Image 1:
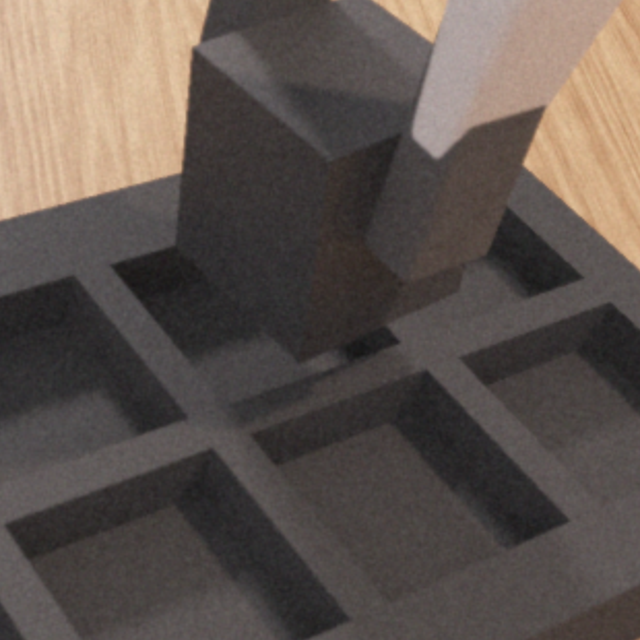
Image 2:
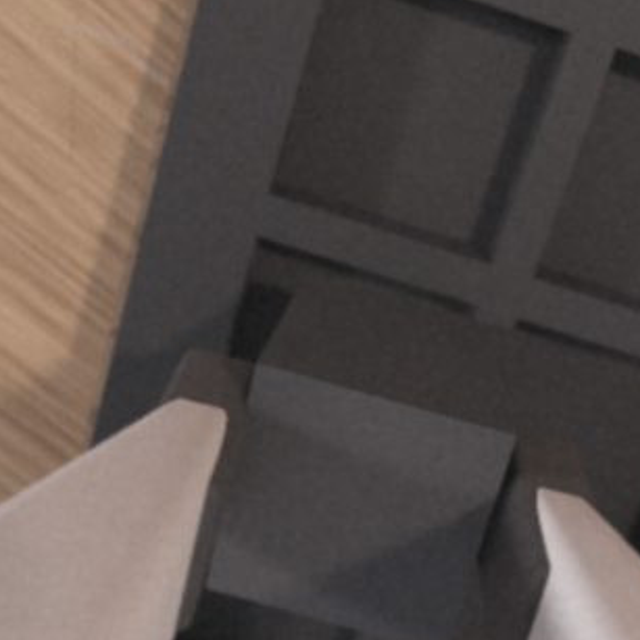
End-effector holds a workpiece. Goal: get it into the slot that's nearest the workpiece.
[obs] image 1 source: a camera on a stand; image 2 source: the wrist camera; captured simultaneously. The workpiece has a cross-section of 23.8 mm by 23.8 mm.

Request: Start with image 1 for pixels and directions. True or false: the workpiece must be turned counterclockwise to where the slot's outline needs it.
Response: False
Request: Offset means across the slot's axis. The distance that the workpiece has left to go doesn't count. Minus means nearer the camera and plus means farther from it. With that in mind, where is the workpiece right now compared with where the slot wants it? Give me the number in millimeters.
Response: -2.8 mm
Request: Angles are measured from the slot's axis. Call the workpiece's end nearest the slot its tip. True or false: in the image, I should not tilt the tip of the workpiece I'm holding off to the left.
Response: False
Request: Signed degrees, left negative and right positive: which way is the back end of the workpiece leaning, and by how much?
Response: -5°
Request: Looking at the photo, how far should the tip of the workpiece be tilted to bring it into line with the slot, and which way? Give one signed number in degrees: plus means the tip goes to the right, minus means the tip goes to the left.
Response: -5°
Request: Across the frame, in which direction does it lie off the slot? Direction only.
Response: right
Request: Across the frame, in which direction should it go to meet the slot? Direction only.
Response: left
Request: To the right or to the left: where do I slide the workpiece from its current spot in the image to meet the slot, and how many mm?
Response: To the left, 6.1 mm
